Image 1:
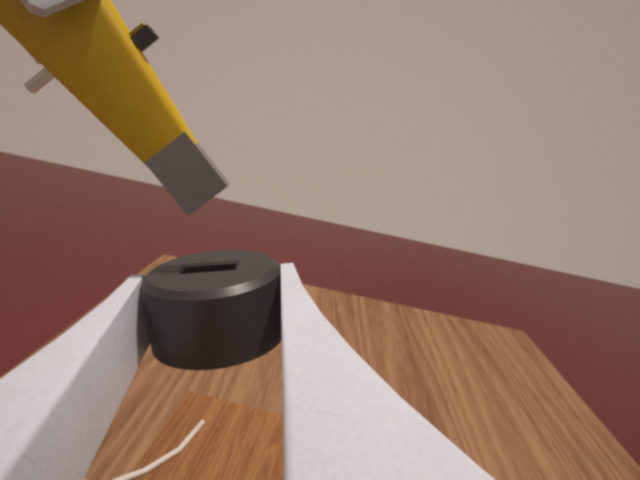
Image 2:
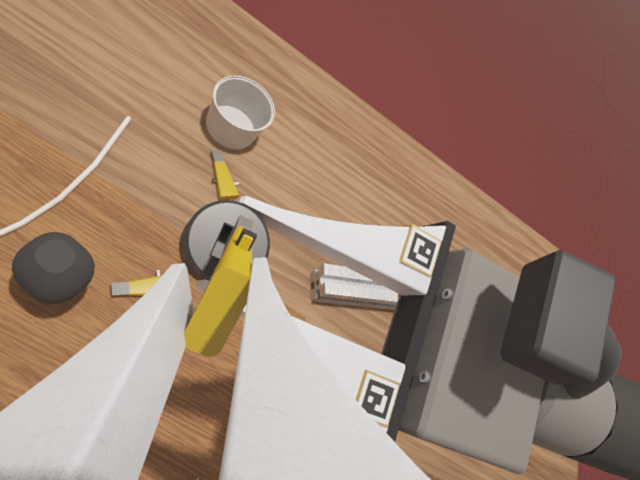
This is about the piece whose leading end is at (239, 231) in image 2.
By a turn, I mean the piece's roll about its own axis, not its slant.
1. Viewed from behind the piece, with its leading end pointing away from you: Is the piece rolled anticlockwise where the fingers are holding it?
No

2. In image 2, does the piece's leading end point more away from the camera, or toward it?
Away
